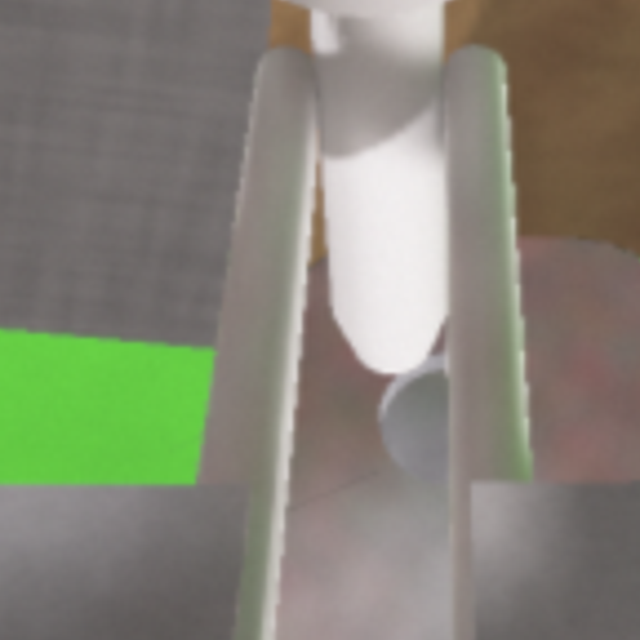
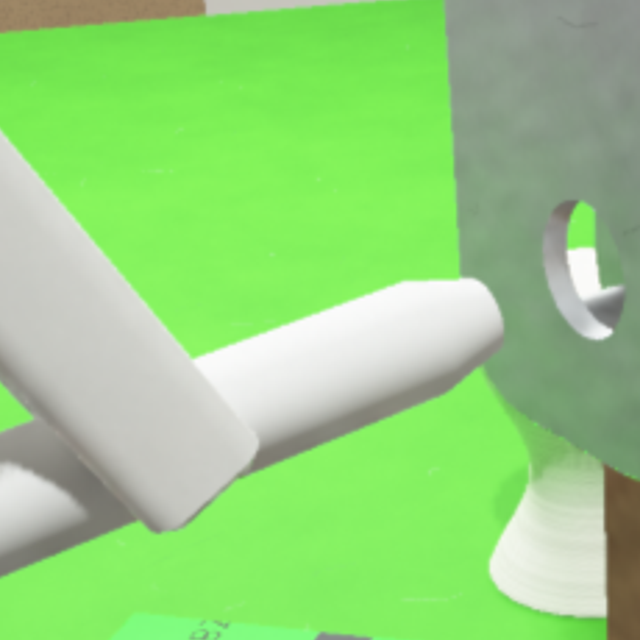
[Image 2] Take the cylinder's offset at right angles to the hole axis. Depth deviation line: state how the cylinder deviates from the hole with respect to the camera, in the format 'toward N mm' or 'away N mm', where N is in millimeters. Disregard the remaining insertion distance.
toward 4.2 mm

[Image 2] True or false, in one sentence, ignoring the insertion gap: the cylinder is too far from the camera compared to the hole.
False, it is not too far from the camera.

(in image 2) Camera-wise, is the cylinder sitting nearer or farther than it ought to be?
nearer

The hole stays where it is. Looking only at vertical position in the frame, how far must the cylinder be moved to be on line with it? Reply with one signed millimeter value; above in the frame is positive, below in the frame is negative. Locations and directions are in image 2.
+1.5 mm

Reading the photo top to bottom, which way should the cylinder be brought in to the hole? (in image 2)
Toward the top

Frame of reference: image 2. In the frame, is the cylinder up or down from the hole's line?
It's down from the line in the frame.

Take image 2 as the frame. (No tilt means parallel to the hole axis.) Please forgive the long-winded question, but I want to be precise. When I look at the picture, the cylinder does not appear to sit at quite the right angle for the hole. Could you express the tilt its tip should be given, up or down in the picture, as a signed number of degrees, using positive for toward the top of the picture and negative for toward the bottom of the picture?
-6°

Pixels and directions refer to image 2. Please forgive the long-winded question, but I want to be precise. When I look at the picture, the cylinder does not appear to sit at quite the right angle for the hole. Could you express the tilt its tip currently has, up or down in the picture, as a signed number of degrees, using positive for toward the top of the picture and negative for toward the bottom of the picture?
+6°

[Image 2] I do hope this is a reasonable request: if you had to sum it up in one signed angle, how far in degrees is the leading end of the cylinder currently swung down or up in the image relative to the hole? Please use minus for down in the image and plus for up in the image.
+6°

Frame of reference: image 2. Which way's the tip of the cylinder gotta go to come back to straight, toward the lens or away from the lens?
Away
